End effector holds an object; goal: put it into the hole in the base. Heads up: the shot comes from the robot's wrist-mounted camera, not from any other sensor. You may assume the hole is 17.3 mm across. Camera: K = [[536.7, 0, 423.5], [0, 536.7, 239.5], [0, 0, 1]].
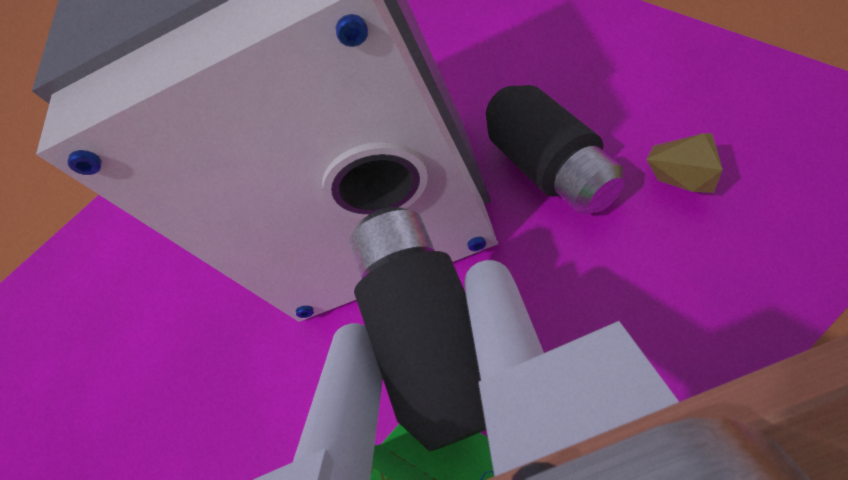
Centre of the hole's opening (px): (376, 186)
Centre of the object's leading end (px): (382, 221)
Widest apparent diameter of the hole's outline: 74 px
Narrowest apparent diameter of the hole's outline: 48 px
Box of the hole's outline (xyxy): [339, 160, 412, 209]
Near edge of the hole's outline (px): (370, 161)
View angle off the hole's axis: 50 degrees
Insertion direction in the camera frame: [-0.21, -0.80, 0.55]
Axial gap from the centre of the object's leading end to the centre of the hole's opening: 1.0 cm
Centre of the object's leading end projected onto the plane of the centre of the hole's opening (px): (375, 188)
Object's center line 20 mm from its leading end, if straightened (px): (399, 299)
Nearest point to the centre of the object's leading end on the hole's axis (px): (383, 219)

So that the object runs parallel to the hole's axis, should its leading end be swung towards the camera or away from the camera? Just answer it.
Away

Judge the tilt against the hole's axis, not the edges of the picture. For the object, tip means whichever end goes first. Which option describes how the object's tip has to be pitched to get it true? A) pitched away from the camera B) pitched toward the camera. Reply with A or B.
A

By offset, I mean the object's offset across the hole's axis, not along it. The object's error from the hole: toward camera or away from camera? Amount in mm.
Away from camera, 1 mm.

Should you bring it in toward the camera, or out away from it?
In toward the camera
